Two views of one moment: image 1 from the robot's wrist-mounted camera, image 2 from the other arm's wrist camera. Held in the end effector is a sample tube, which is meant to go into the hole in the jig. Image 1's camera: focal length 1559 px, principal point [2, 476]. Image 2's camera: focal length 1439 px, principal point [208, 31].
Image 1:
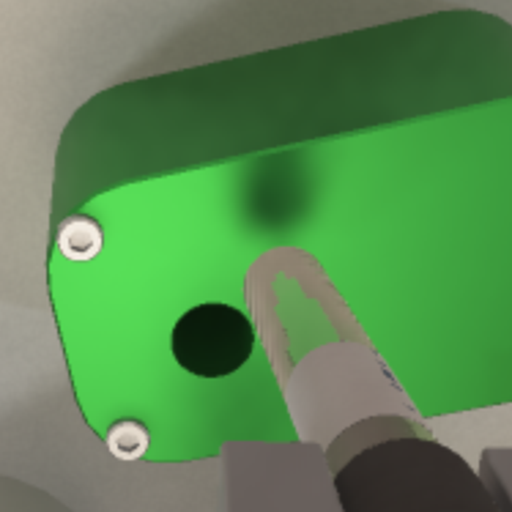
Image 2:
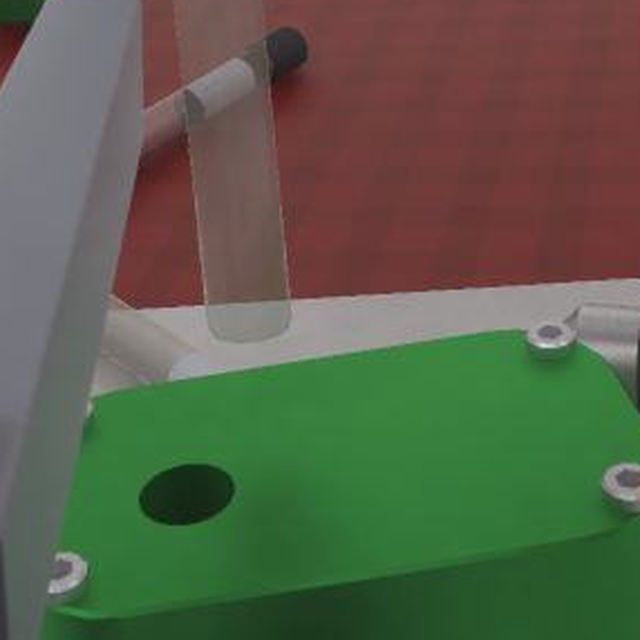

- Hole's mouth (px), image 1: [212, 340]
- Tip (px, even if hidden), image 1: [283, 285]
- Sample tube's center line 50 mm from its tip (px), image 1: [357, 425]
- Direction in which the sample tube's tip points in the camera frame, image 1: [0.05, -0.34, 0.94]
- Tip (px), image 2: [250, 328]
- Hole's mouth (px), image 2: [186, 493]
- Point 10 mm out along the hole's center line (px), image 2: [172, 412]
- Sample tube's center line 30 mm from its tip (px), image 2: [223, 58]
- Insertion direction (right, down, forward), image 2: [0.14, 0.94, 0.32]
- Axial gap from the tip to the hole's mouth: 11.8 mm
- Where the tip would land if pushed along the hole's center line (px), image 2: [264, 421]
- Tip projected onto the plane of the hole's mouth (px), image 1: [274, 244]
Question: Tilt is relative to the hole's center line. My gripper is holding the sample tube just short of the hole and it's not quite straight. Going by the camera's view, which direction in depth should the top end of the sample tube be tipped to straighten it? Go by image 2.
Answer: Toward the camera
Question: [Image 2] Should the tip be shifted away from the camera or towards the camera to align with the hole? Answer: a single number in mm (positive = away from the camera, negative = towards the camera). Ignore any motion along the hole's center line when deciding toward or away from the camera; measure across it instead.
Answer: -10.5
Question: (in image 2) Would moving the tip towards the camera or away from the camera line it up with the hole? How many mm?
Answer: Towards, 10.5 mm
